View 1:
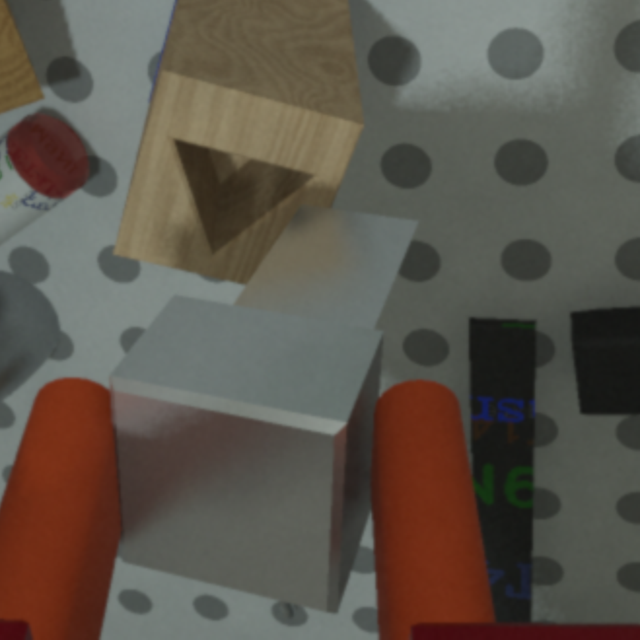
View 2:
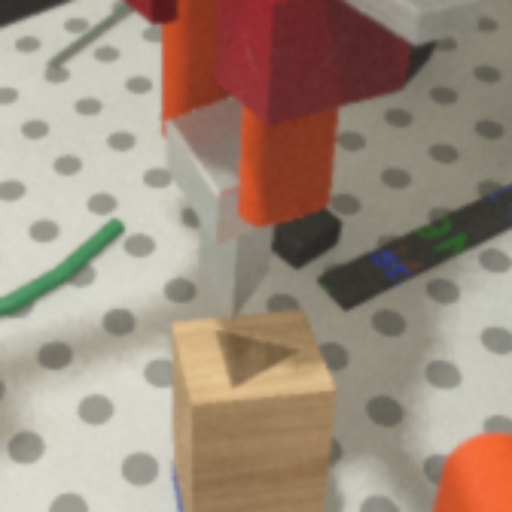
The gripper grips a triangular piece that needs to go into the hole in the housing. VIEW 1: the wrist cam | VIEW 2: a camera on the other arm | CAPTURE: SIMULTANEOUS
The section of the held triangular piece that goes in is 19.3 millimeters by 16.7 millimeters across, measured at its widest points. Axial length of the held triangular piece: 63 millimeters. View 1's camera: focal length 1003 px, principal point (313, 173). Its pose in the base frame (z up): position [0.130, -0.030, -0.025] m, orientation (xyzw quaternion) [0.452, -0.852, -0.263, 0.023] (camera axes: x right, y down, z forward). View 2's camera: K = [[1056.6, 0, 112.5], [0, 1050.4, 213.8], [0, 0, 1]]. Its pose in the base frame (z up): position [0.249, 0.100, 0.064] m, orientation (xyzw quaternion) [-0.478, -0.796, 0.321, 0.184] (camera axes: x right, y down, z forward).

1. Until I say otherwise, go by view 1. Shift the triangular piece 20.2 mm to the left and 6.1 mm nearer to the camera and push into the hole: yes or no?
No. Tilt the triangular piece's back end 17° to the right and 9° further from the camera, pivoting on its tip. Twist it 17° clockwise, as seen from its back end. Then make that move, and push it straight in.
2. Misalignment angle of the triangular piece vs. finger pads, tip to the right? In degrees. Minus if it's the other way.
16
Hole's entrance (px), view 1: (233, 193)
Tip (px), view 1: (357, 243)
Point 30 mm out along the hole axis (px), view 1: (223, 313)
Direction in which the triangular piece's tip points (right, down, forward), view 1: [0.27, -0.38, 0.88]
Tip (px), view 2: (233, 287)
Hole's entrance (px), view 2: (250, 353)
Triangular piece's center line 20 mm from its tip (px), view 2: (235, 245)
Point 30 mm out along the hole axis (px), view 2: (254, 261)
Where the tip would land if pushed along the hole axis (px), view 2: (232, 304)
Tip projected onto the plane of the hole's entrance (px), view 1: (355, 222)
